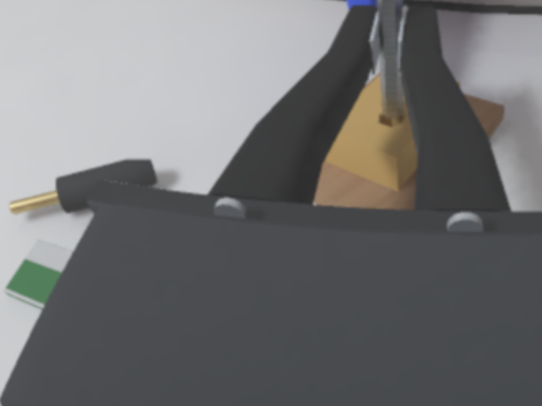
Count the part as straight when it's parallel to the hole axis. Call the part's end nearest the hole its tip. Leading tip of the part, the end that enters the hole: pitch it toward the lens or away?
Away
